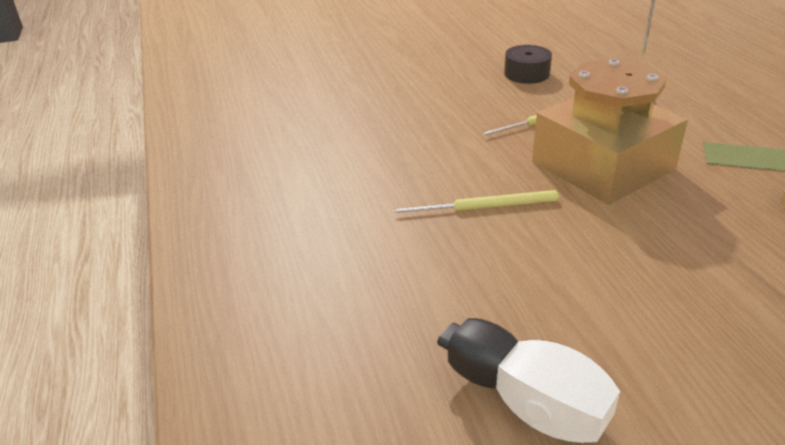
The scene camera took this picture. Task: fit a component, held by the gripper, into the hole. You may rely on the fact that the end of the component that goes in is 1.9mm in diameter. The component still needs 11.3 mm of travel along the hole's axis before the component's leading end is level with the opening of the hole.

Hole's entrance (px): (628, 74)
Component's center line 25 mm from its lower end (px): (651, 10)
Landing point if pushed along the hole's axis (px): (639, 75)
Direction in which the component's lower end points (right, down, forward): [0.04, 0.81, 0.59]
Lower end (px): (642, 56)
